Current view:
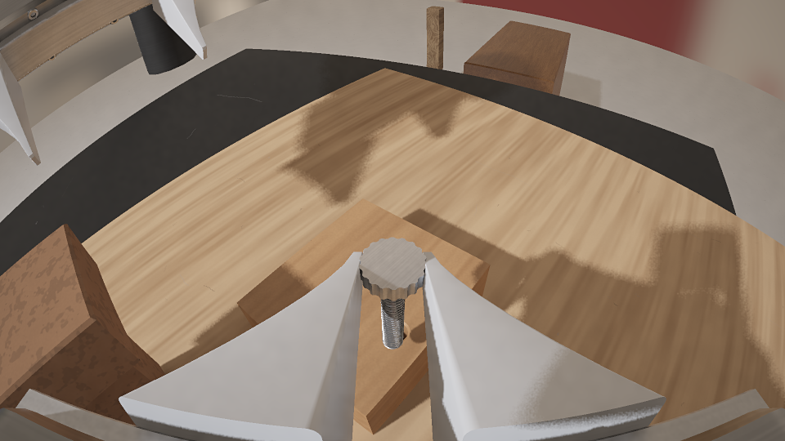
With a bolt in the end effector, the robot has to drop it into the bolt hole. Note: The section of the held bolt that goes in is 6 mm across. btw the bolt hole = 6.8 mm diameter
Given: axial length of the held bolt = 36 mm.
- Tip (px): (392, 340)
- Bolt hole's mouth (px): (396, 331)
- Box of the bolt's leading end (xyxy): [382, 332, 402, 349]
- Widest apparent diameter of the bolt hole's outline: 22 px
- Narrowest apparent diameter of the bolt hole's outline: 19 px
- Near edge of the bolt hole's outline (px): (397, 340)
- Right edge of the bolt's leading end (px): (403, 340)
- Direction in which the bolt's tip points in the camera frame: [0.00, 0.72, 0.70]
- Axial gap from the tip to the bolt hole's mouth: 7.1 mm
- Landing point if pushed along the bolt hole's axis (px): (393, 351)
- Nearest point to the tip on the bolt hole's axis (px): (396, 319)
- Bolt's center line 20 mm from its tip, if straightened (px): (389, 303)
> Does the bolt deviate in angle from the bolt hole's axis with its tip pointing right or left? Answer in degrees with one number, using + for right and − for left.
-2.3
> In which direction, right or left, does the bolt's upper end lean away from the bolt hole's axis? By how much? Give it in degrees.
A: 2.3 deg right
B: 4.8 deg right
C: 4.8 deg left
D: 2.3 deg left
A
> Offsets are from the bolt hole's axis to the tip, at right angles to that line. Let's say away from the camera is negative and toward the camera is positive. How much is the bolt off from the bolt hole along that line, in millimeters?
+7.0 mm
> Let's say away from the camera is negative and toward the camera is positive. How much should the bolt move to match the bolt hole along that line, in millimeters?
-7.0 mm
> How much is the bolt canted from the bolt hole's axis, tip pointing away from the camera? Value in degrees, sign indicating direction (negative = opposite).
-0.1
